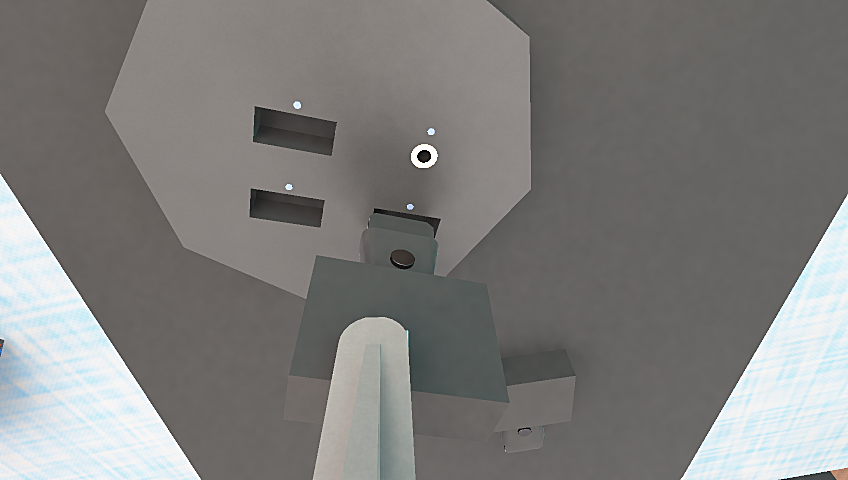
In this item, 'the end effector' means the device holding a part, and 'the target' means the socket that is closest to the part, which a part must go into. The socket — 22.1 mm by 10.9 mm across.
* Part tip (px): (398, 227)
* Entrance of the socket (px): (404, 226)
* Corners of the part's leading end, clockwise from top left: (375, 212), (427, 222), (421, 240), (371, 231)
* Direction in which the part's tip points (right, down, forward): [-0.03, -0.61, 0.80]
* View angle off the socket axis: 36°
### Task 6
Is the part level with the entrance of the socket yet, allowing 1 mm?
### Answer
Yes
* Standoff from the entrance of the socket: 0.6 mm
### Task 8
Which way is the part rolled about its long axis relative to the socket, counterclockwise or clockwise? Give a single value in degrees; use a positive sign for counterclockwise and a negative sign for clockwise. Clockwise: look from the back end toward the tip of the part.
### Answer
0
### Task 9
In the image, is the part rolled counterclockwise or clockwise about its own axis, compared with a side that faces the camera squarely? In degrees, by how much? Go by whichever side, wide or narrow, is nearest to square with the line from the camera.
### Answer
Clockwise, 11°
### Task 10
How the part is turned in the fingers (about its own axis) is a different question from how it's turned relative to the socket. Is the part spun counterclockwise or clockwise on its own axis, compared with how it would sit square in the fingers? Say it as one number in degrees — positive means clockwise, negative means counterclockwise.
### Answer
15
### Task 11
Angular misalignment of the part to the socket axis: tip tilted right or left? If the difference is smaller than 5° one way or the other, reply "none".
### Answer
none
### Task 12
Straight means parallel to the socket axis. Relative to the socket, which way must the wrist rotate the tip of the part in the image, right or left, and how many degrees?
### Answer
Left, 3 degrees
